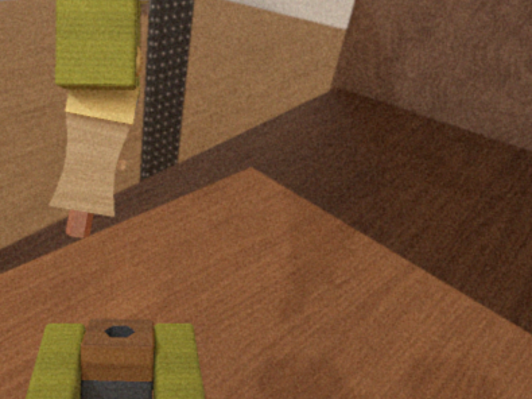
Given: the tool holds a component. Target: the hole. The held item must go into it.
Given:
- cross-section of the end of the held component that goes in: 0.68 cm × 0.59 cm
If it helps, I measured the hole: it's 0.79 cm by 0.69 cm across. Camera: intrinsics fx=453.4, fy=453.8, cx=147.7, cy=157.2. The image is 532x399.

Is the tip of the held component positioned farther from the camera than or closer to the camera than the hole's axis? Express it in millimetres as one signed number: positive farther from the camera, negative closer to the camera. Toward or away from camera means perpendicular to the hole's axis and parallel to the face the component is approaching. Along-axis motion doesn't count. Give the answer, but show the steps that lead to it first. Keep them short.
Tip at (77, 235), hole at (119, 331)
Gap along the axis ≈ 21.8 mm
Pushed straight in, it lands at (76, 310)
Its miss has a component of 21.9 px farther from the camera
Scale that way ≈ 1.49 px/mm
Offset = 21.9 / 1.49 = 14.7 mm
=> 14.7
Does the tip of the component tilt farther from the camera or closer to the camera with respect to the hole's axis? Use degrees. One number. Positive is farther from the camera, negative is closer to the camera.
-1
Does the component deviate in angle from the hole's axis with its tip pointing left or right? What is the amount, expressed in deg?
10 degrees left
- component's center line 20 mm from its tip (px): (90, 165)
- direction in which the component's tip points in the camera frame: [-0.18, 0.98, 0.01]
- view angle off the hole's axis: 66 degrees
